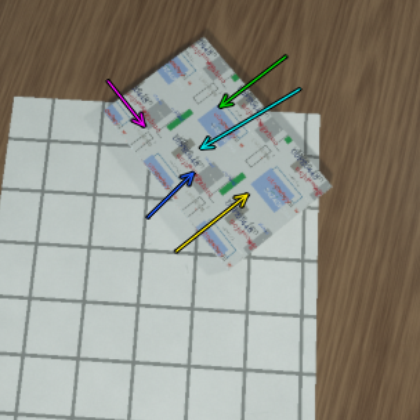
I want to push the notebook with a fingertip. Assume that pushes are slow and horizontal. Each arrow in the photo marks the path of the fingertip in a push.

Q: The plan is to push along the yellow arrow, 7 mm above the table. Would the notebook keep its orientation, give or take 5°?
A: No.
